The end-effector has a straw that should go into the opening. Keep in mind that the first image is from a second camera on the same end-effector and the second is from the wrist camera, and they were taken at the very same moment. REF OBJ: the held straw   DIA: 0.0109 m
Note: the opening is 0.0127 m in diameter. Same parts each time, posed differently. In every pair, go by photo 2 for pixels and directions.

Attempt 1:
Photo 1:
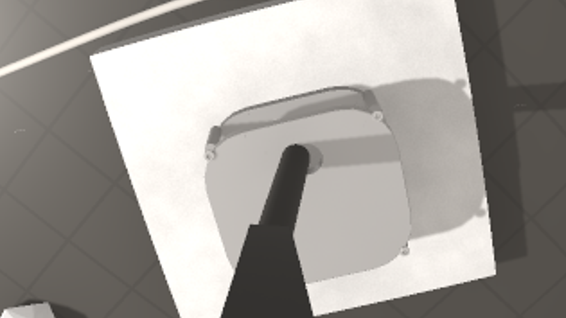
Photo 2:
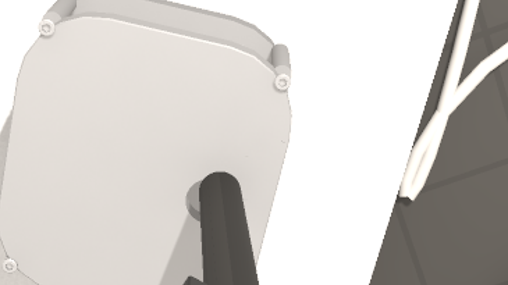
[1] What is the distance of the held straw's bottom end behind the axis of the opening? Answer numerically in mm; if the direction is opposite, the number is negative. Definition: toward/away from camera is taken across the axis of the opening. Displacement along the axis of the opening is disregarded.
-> -3.3
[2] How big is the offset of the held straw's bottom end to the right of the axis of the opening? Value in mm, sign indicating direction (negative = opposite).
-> 2.4
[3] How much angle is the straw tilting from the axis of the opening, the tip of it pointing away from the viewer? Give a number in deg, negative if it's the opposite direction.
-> 5.8
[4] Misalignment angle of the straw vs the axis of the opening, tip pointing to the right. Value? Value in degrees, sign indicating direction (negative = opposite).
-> -3.1
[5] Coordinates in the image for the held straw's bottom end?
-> (219, 191)

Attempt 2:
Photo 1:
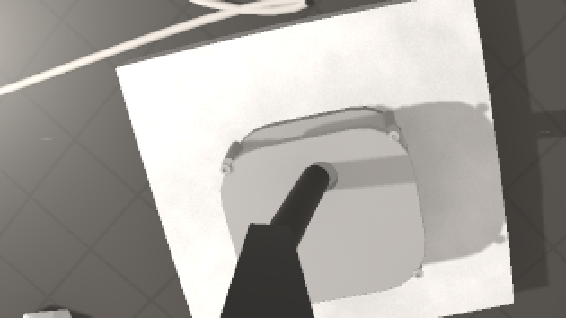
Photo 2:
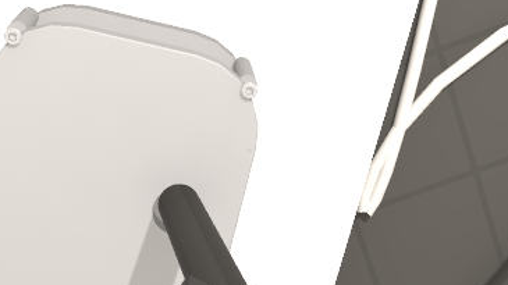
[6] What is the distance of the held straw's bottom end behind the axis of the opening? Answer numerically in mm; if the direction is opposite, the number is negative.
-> -2.4
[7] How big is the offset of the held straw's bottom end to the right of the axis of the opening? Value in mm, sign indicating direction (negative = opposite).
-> 0.6
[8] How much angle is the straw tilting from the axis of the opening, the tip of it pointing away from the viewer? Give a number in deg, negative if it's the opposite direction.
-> 4.7
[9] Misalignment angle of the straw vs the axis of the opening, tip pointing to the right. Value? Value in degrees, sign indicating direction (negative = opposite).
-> -6.2
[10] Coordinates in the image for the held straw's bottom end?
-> (178, 204)
